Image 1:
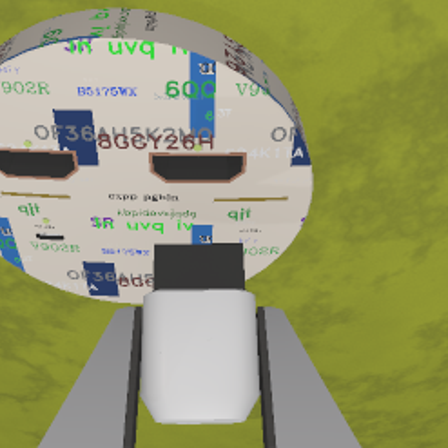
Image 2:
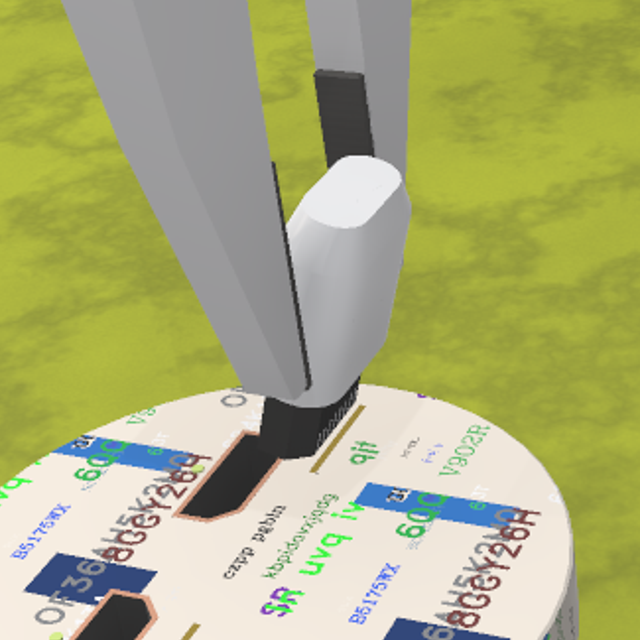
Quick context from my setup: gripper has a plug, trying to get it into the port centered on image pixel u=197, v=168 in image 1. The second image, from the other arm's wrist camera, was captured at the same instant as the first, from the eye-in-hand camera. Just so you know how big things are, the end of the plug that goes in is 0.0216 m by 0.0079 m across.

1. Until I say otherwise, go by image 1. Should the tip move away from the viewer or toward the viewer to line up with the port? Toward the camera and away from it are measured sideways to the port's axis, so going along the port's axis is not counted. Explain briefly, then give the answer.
Image 1: tip at [198, 249], port at [197, 168]
Image 2: tip at [311, 420], port at [236, 476]
Let g be the gap along the axis, d the offset away from image 1's camera, and s the offset to the right in image 1
s ≈ 0.3 mm
In image 1 it looks 20.6 mm out along the axis: 0.68 g + 0.73 d = 20.6
In image 2 it looks 6.3 mm out along the axis: 0.82 g - 0.33 d + 0.48 s = 6.3
Solving: g = 13.7 mm, d = 15.4 mm
Answer: Toward
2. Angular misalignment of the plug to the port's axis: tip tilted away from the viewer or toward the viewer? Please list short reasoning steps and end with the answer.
If it were straight, the plug would be seen about 51° from end-on
It's seen about 67° from end-on
Its back end leans 67 - 51 = 16° away from the viewer, so its tip points toward the viewer
Answer: Toward
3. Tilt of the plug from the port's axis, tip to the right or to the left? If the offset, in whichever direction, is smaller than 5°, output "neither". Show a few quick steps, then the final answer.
Tip at [198, 249]
30 mm back along its center line: [199, 365]
If it were straight, that would be at [198, 352]
The difference has a component of 1.3 px to the right
At about 4.54 px/mm, that's 1.3 / 4.54 = 0.3 mm
Its back end leans asin(0.3 / 30) = 1° that way, so its tip points to the left
Answer: neither
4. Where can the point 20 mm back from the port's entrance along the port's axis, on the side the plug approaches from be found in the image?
[197, 228]
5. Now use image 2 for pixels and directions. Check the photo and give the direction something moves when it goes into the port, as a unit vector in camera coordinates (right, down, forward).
[0.06, 0.85, 0.52]
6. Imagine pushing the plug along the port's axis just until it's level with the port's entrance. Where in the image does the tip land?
[323, 490]
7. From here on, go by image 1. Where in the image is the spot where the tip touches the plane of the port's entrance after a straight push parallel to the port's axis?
[198, 210]
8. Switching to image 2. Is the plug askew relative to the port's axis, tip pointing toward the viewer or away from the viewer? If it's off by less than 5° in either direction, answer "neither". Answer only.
Away
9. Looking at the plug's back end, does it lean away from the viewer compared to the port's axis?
No
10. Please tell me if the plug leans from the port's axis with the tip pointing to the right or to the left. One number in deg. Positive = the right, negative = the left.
-14
